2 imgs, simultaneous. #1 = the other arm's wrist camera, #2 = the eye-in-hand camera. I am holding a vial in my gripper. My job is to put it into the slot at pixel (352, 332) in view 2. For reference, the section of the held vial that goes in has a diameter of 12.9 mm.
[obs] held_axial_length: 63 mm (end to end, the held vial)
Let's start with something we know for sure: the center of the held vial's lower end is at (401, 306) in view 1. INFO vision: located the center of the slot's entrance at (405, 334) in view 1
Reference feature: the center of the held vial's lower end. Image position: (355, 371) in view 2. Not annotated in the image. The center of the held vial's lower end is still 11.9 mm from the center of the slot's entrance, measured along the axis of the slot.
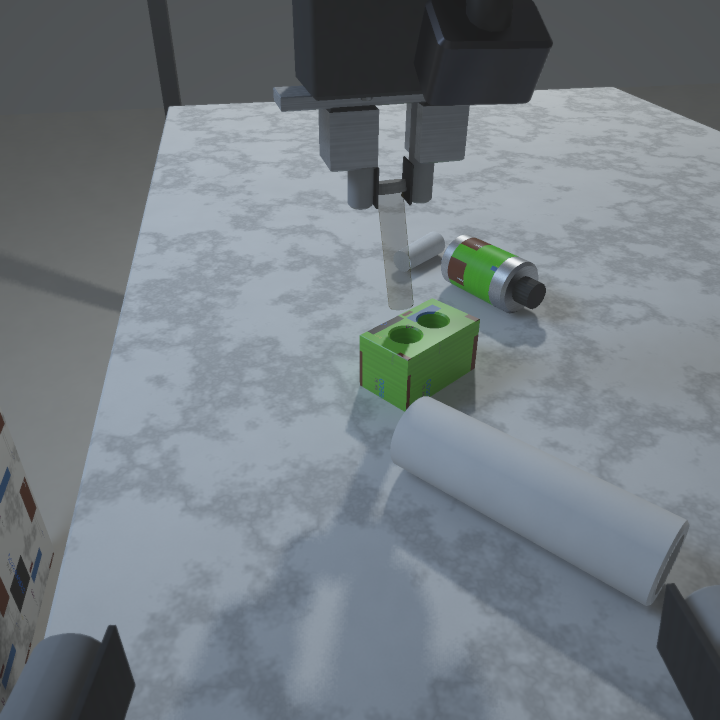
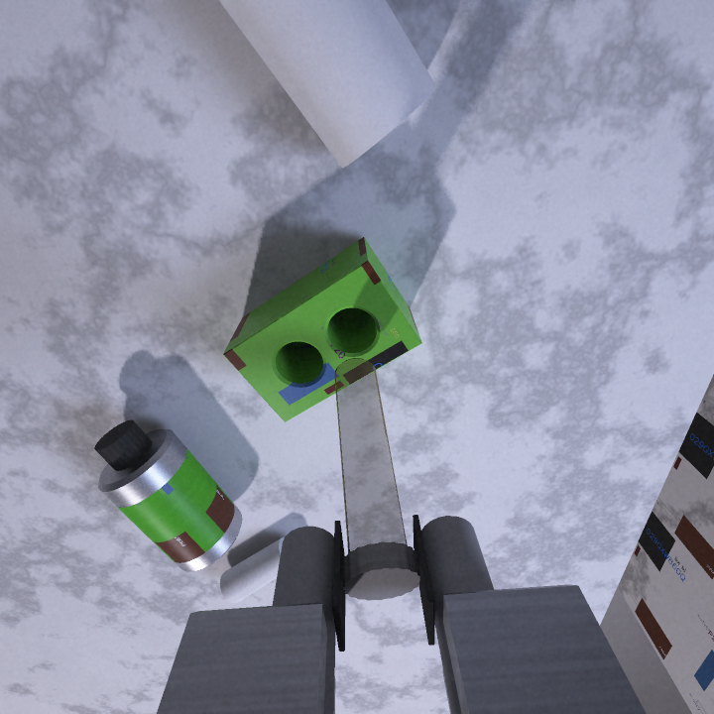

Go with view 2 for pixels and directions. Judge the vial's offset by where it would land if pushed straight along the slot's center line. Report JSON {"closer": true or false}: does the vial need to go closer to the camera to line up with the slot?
{"closer": true}
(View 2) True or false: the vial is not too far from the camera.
False
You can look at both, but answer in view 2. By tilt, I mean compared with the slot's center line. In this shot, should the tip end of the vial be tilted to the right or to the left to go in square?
It should be tilted to the right.
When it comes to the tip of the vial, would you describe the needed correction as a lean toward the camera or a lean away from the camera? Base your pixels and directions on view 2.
Away
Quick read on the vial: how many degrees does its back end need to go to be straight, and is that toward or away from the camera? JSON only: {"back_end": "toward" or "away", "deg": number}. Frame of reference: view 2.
{"back_end": "toward", "deg": 14}
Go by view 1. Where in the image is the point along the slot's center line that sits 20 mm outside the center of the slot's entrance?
(407, 300)
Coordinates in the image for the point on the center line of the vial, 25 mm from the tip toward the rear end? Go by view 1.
(396, 259)
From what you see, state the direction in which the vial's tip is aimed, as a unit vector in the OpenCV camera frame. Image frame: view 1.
[0.12, 0.93, 0.35]
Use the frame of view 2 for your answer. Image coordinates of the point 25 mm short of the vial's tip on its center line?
(363, 436)
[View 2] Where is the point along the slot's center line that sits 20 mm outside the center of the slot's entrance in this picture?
(353, 361)
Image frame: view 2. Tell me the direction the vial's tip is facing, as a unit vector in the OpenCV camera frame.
[-0.09, -0.66, 0.74]
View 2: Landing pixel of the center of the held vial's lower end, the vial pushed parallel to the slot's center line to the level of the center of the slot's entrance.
(354, 354)
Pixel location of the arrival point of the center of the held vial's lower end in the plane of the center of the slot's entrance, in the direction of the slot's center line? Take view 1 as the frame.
(400, 326)
